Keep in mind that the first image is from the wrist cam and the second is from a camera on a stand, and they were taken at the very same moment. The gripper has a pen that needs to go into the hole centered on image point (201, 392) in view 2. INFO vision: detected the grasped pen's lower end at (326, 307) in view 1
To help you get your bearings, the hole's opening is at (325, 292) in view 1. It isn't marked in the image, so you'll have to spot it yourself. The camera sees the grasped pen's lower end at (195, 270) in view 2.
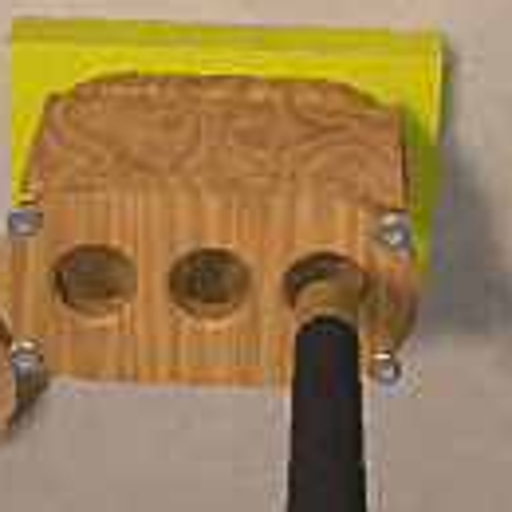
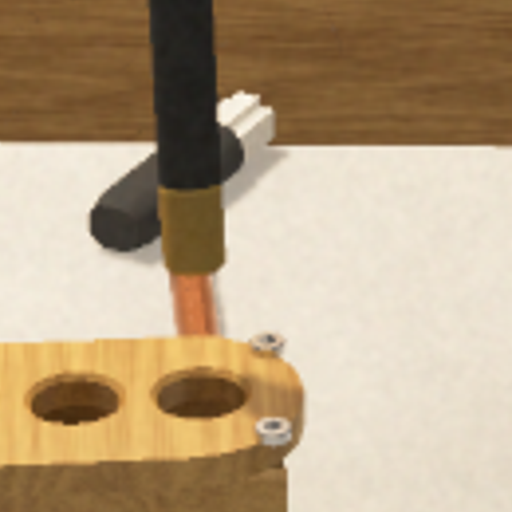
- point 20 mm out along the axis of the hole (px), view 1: (325, 370)
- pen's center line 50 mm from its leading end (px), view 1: (326, 465)
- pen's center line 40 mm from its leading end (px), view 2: (181, 26)
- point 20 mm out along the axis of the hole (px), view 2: (196, 284)
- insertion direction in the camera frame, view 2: [-0.01, 0.87, 0.49]
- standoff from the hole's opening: 17 mm
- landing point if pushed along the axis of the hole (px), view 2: (198, 362)
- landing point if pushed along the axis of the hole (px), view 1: (326, 244)
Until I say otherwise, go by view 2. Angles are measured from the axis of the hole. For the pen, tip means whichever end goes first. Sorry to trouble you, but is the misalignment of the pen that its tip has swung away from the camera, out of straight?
No
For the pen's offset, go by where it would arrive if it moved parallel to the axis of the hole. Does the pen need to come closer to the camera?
Yes.
